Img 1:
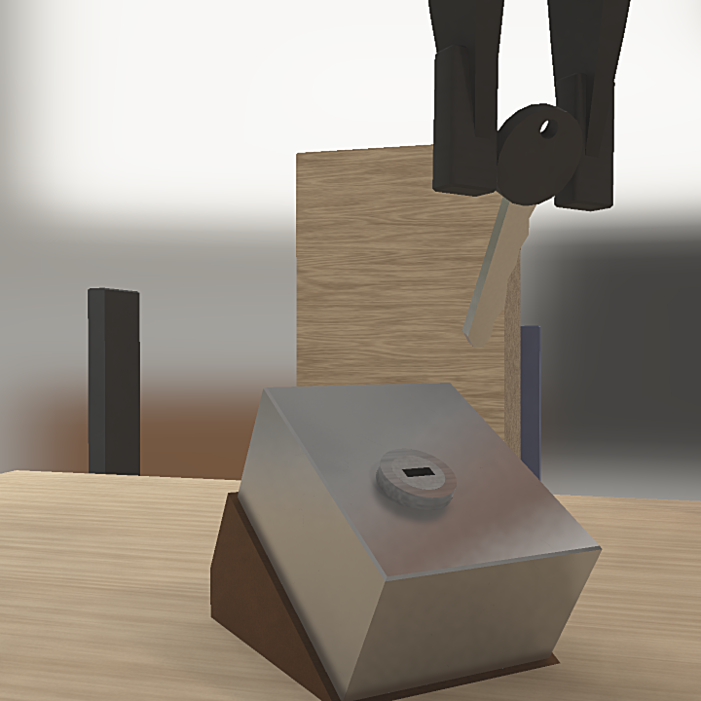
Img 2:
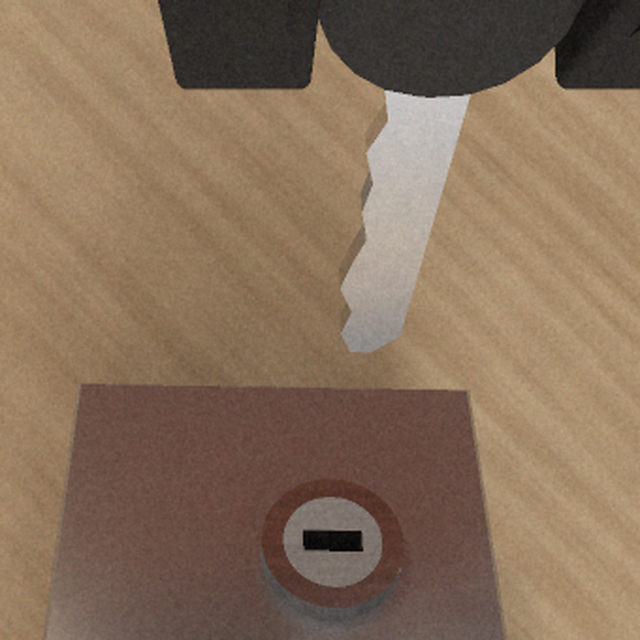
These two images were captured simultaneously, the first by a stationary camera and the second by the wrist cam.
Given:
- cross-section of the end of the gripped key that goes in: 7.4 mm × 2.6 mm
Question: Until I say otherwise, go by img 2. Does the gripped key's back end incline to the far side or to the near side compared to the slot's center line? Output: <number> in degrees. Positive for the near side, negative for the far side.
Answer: -1

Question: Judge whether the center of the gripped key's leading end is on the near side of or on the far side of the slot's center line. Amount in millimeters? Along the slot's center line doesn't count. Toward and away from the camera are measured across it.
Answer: far side, 3.7 mm

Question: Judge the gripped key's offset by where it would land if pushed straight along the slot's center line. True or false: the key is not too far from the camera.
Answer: False

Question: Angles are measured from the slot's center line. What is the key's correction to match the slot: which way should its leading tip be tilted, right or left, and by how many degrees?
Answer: Right, 3 degrees
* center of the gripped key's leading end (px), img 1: [475, 344]
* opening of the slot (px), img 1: [418, 472]
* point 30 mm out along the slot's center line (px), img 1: [455, 367]
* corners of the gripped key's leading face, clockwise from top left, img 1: [468, 341], [476, 341], [482, 347], [474, 347]
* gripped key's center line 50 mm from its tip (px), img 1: [545, 124]
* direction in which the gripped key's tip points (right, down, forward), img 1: [-0.21, 0.85, 0.48]
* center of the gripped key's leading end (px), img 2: [359, 343]
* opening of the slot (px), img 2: [332, 540]
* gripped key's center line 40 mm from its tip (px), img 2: [439, 14]
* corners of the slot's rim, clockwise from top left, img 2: [303, 530], [361, 530], [363, 551], [303, 550]
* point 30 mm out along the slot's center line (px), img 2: [355, 415]
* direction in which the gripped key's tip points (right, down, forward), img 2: [-0.08, 0.61, 0.79]
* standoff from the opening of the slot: 38.2 mm
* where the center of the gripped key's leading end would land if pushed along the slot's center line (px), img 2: [330, 515]
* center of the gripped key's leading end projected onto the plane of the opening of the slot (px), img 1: [426, 482]
